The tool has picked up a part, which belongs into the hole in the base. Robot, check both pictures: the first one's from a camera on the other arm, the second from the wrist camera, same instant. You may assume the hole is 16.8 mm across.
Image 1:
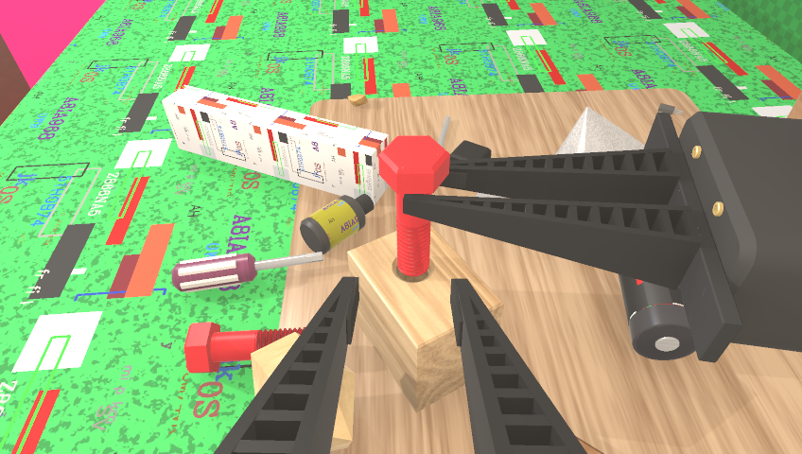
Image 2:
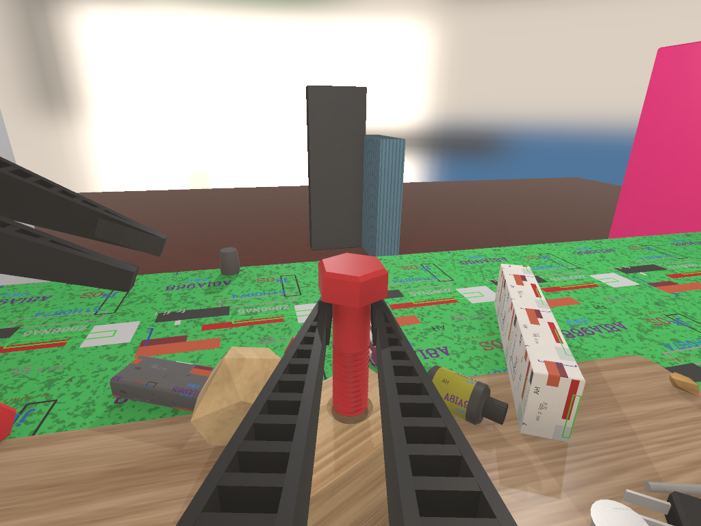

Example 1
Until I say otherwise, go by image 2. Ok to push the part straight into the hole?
Yes. It's lined up and straight, so slide it straight in.
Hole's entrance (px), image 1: (413, 266)
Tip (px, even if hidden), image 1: (413, 265)
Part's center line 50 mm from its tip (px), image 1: (414, 185)
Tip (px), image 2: (350, 404)
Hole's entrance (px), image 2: (349, 406)
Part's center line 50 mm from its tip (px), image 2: (351, 304)
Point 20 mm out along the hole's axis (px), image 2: (350, 369)
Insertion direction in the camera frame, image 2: [-0.01, 0.94, 0.35]
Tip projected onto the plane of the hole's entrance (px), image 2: (350, 406)
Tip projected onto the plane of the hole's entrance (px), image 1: (413, 266)
